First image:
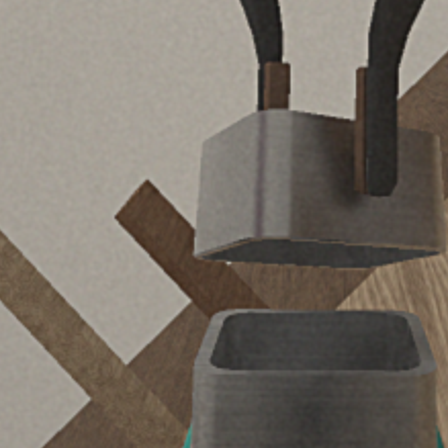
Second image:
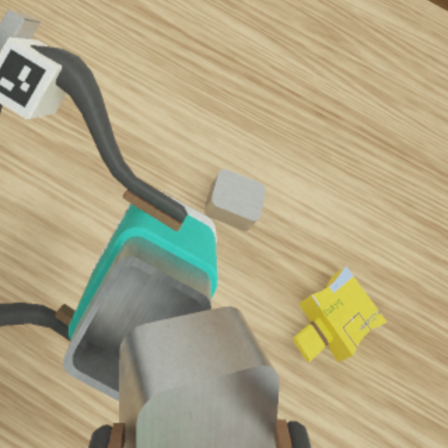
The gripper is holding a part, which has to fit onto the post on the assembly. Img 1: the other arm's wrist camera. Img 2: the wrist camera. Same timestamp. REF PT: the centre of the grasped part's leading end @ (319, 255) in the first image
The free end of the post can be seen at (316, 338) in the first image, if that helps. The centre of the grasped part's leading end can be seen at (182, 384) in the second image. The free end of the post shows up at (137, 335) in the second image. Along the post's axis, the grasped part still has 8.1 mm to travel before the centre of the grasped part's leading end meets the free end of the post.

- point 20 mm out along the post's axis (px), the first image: (318, 192)
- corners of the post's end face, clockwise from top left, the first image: (215, 309), (416, 310), (440, 375), (189, 374)
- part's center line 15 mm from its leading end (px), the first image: (319, 160)
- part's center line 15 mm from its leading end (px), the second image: (204, 443)
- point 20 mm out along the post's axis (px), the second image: (125, 392)
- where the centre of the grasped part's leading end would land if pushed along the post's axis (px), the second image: (184, 361)
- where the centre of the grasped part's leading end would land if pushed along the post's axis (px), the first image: (318, 309)
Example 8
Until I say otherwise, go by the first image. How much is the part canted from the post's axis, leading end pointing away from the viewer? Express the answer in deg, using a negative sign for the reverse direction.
-21
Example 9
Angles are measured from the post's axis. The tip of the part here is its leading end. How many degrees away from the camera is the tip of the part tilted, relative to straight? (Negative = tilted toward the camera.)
-21°
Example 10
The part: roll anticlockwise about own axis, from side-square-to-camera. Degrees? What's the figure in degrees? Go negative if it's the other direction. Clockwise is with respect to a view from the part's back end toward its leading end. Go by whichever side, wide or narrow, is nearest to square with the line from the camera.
29
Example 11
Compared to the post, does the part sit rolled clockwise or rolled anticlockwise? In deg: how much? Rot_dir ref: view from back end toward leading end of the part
anticlockwise, 29°
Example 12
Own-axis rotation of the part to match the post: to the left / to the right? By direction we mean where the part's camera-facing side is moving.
left
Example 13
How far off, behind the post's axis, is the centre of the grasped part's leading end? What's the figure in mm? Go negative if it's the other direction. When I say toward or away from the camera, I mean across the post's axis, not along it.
13
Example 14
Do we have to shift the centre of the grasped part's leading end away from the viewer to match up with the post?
no
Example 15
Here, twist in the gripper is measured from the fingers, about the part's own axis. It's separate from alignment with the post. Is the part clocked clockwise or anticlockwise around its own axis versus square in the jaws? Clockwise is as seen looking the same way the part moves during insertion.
clockwise
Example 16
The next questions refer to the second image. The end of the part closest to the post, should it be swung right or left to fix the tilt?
It should be swung right.
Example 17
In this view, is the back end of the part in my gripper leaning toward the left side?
No
